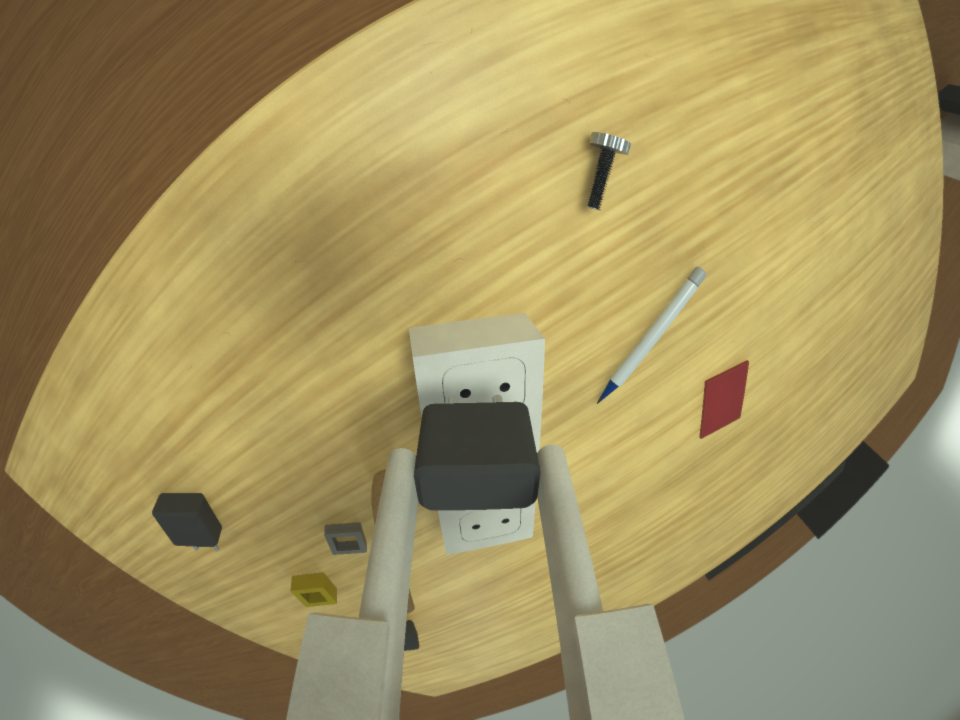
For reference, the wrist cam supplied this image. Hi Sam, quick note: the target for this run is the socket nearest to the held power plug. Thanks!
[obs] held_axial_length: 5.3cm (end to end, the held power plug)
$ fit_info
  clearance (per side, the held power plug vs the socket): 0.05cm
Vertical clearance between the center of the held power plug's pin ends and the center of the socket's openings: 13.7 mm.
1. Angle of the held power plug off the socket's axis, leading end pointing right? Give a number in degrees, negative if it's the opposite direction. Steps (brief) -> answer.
Leading end at (475, 398)
50 mm back along its center line: (477, 485)
If it were straight, that would be at (505, 481)
The difference has a component of 27.1 px left
At about 2.98 px/mm, that's 27.1 / 2.98 = 9.1 mm
Its tail end leans asin(9.1 / 50) = 10° that way, so its leading end points right
Final answer: 10

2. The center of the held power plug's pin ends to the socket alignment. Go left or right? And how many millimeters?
5.6 mm right

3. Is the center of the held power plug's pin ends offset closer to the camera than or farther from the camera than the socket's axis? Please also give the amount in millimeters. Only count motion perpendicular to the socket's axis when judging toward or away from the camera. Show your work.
Leading end at (475, 398), socket at (485, 390)
Gap along the axis ≈ 13.7 mm
Pushed straight in, it lands at (469, 381)
Its miss has a component of 13.8 px closer to the camera
Scale that way ≈ 1.76 px/mm
Offset = 13.8 / 1.76 = 7.8 mm
Final answer: 7.8 mm closer

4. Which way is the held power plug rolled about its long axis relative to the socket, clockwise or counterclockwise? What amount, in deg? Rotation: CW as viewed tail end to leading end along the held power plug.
2 degrees clockwise
